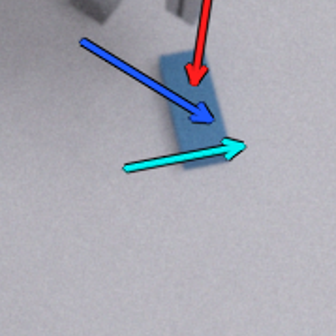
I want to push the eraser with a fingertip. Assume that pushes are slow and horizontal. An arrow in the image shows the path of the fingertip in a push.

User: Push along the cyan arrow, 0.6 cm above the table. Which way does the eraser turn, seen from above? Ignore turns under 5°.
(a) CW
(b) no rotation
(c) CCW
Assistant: c

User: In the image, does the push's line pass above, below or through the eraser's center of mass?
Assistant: Below it

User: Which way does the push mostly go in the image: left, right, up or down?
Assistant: right
